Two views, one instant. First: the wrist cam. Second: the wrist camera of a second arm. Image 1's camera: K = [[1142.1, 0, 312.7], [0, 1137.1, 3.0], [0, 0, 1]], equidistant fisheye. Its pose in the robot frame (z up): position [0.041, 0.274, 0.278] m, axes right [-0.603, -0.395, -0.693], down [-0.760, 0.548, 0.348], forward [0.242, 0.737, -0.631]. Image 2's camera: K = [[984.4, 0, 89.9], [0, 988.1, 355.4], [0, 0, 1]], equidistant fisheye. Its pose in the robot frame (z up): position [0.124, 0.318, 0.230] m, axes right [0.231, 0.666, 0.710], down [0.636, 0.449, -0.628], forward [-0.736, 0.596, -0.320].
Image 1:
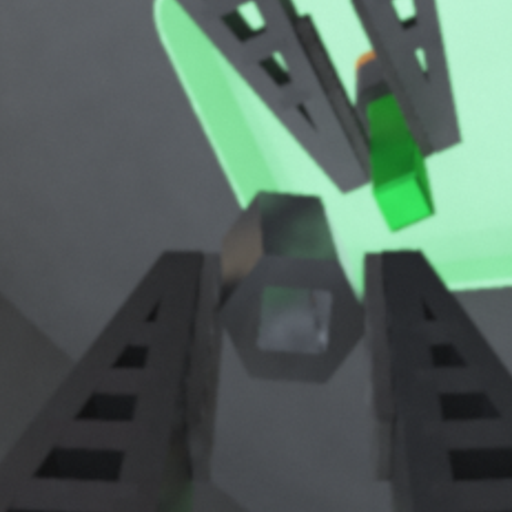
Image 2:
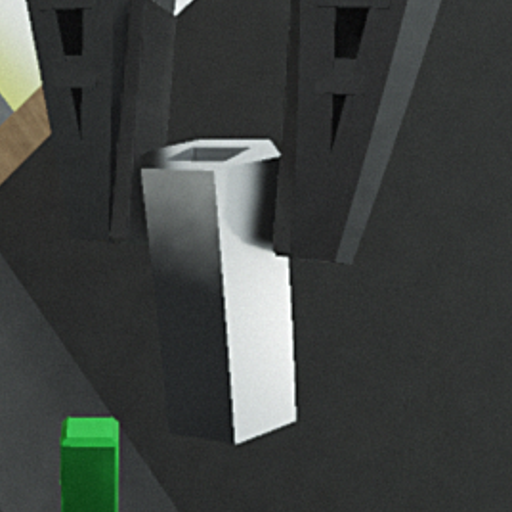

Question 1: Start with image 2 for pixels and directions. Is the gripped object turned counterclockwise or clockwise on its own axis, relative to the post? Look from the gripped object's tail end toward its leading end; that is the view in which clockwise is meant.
Clockwise
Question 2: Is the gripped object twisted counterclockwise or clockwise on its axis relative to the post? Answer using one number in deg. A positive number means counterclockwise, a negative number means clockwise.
-31.2
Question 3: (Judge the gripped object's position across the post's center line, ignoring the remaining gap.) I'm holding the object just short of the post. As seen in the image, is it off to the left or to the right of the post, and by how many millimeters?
To the right, 15.2 mm
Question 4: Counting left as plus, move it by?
15.2 mm
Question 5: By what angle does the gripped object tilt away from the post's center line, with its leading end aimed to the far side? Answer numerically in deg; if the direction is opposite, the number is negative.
1.0
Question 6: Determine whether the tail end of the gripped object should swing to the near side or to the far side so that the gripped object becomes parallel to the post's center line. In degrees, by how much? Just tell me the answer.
1.0° to the far side
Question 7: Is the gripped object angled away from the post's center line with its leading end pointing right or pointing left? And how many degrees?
6.8° right
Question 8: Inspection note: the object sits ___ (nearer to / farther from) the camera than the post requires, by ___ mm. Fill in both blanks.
Nearer to, 1.5 mm
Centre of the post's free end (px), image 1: [404, 204]
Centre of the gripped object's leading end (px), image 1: [284, 243]
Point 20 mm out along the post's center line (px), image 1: [410, 259]
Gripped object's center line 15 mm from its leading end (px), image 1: [289, 280]
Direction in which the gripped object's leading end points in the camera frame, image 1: [-0.06, -0.07, 1.00]
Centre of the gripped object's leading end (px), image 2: [229, 412]
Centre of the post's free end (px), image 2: [89, 427]
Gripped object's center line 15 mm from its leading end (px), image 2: [219, 280]
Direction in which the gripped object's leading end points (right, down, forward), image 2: [0.12, 0.92, 0.38]
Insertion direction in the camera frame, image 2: [0.00, 0.93, 0.38]
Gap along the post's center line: 2.9 mm
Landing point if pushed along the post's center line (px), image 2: [227, 437]
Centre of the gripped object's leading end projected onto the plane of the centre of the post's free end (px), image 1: [285, 235]
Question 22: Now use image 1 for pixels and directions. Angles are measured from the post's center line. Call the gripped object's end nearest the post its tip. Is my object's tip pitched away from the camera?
Yes.
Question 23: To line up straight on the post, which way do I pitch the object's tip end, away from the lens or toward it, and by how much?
Toward the lens, 3.8°
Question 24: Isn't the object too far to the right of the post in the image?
No
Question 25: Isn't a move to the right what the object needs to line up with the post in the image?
Yes
